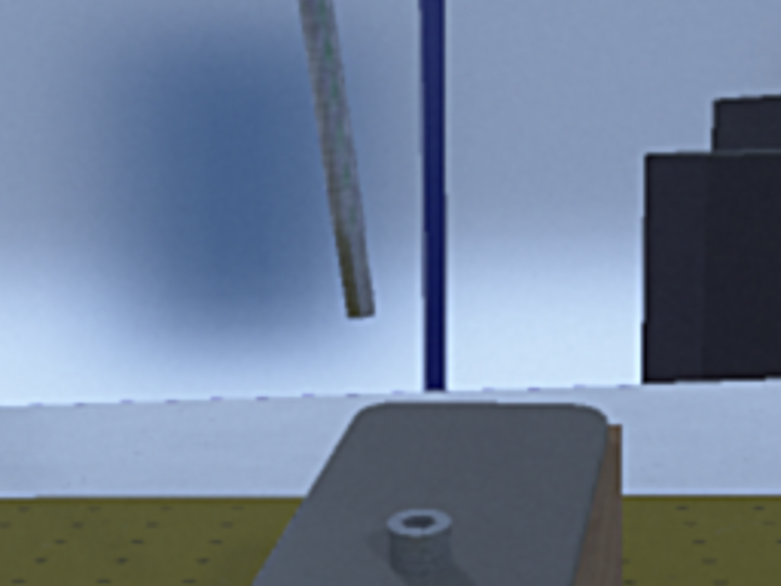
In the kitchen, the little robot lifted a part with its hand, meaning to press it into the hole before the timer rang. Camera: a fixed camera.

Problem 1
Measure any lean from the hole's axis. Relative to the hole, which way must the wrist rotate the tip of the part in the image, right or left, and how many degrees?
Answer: Left, 5 degrees
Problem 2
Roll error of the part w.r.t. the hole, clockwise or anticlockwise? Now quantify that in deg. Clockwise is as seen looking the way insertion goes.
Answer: Can't tell exactly from this view: probably between 50° clockwise and 7° clockwise. I'd look again from closer, or from another side.
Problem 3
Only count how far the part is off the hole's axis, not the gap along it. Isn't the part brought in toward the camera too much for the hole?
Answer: Yes
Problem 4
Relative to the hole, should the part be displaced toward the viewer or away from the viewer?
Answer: Away from the viewer
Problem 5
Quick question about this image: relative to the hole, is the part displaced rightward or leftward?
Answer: It's displaced leftward.
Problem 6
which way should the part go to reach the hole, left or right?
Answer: right
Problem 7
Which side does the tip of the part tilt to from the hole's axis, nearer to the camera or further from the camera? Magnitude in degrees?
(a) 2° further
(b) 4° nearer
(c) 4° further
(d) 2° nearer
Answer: b
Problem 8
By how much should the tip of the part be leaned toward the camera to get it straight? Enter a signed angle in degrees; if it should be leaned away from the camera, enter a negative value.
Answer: -4°
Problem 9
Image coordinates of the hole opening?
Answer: (419, 521)
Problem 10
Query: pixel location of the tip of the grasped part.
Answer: (361, 315)
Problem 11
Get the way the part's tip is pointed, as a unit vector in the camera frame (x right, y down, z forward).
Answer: [0.15, 0.94, 0.31]
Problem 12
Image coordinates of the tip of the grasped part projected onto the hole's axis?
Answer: (407, 308)
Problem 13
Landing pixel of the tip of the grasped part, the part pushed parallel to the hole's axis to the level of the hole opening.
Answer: (375, 530)
